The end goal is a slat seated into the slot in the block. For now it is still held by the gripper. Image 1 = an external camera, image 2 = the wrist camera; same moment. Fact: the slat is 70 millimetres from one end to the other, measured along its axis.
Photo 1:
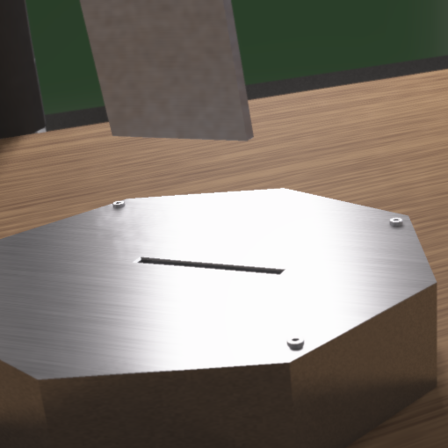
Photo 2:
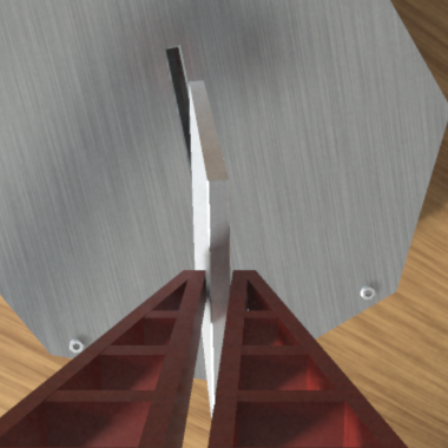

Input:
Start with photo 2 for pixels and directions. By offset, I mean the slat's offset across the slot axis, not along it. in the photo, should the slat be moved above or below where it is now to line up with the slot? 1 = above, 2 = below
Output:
1
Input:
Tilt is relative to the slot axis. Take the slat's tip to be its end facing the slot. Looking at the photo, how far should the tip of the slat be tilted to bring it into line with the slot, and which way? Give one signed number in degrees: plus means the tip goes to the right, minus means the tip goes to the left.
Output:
4°
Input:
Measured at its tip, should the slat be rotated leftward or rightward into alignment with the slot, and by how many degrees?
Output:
Rightward, 4°
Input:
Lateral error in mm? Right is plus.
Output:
3.8 mm
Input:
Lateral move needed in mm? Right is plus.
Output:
-3.8 mm
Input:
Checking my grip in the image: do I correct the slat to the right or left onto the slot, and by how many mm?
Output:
Left, 3.8 mm
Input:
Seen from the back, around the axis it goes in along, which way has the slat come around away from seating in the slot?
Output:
Clockwise
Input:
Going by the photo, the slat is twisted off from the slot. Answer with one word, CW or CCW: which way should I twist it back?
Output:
CCW
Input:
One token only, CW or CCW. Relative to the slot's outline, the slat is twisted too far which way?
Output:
CW
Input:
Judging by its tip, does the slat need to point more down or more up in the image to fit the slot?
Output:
down
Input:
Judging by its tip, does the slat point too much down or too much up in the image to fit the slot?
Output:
up
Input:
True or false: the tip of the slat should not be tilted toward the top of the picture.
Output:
True
